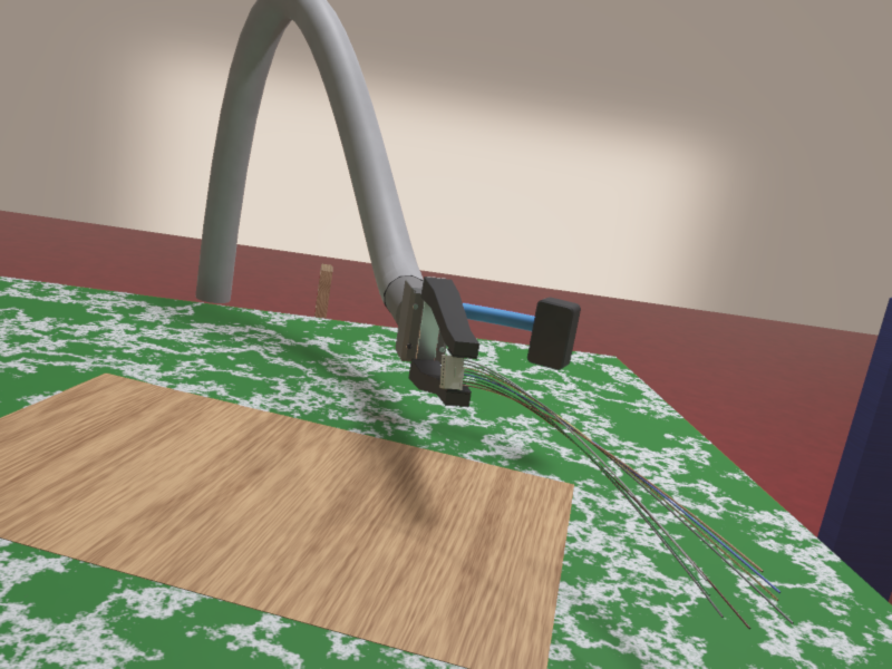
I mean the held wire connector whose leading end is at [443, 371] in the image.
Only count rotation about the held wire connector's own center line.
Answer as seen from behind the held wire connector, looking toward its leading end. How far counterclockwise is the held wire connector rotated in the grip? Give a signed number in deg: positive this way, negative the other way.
-15
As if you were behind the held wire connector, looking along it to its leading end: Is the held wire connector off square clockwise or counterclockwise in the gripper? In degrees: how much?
clockwise, 15°
